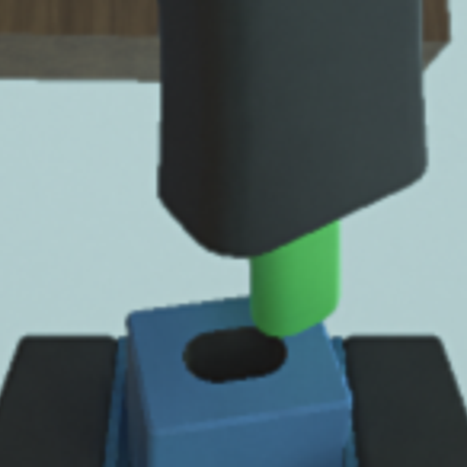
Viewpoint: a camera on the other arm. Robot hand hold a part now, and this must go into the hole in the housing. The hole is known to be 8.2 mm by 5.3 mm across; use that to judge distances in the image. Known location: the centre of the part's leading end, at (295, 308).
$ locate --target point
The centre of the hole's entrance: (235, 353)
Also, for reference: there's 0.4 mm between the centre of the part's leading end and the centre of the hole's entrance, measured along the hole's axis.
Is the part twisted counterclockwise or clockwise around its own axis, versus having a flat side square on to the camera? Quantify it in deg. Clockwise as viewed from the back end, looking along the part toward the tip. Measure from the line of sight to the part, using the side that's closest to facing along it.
counterclockwise, 34 degrees
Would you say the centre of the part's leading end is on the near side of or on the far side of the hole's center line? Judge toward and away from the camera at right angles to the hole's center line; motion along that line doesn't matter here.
far side
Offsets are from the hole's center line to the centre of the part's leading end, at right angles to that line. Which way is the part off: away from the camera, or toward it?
away
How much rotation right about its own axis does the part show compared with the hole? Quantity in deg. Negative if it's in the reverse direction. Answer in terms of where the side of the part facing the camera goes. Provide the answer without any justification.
+20
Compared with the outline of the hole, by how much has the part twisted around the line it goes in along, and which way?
Anticlockwise, 20°.
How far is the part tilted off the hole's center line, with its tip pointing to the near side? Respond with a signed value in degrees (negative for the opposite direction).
0
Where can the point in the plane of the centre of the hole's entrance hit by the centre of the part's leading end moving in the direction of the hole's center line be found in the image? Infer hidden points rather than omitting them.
(295, 311)
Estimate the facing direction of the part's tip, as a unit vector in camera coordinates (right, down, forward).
[0.03, 0.87, 0.50]
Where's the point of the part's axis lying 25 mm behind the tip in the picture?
(292, 60)
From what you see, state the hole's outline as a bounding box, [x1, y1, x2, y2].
[184, 326, 285, 382]
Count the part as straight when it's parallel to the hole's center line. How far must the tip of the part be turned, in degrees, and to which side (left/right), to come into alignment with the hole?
3 degrees, left
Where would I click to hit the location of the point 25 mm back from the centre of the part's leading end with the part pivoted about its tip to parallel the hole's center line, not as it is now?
(312, 59)
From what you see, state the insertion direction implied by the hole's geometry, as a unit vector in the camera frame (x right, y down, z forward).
[-0.03, 0.87, 0.49]
